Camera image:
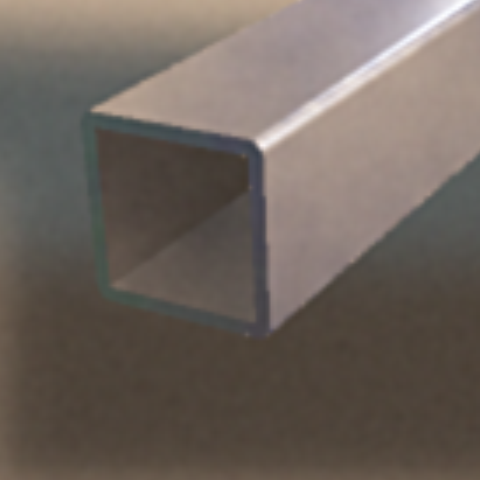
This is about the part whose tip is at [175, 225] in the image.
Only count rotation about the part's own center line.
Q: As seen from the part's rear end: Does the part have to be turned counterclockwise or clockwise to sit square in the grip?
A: clockwise

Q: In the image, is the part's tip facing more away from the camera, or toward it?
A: toward
